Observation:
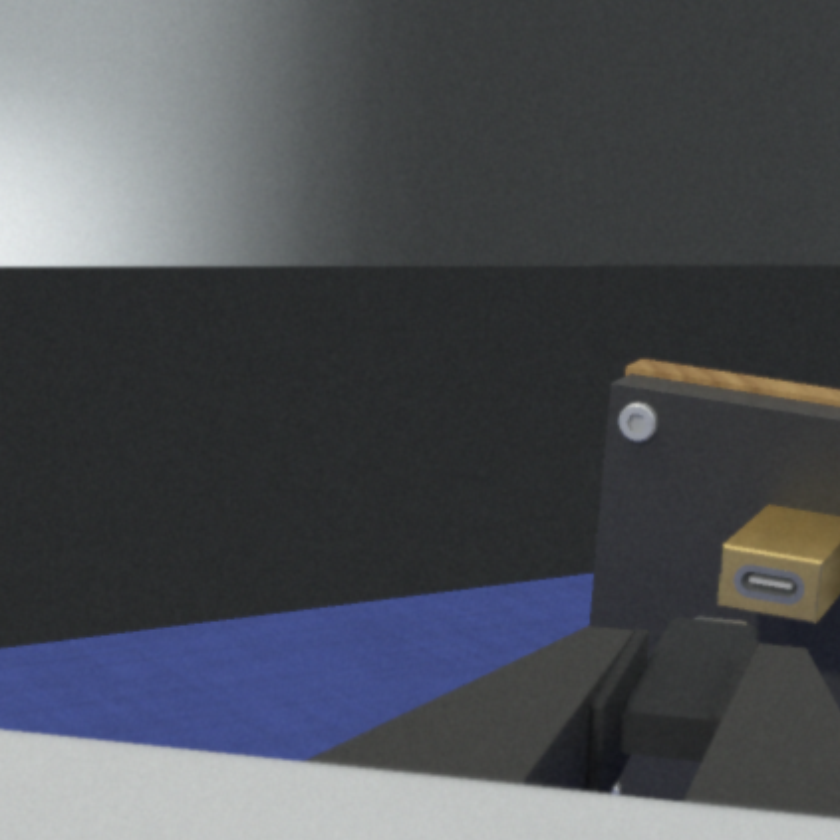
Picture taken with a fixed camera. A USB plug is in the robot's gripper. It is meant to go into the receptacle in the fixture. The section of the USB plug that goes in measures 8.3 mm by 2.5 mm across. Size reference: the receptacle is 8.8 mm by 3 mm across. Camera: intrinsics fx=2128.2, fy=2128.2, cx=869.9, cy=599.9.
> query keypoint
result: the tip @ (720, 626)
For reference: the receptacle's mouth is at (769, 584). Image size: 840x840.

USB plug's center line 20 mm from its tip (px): (700, 668)
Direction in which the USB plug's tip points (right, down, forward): [0.07, -0.26, 0.96]
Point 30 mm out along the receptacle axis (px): (718, 637)
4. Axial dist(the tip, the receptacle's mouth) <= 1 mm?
No
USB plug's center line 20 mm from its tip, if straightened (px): (682, 665)
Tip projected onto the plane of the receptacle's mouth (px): (754, 592)
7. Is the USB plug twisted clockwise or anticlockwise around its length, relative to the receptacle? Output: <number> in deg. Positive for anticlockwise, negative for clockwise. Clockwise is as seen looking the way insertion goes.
2
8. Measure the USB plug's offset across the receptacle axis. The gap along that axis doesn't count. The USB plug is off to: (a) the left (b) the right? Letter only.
a
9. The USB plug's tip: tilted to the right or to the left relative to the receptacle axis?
Left
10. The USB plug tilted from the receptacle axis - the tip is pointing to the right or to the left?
Left
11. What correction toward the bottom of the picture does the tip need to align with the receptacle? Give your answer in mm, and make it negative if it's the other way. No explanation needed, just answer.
-1.3
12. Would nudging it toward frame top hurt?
No
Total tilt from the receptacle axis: 7°
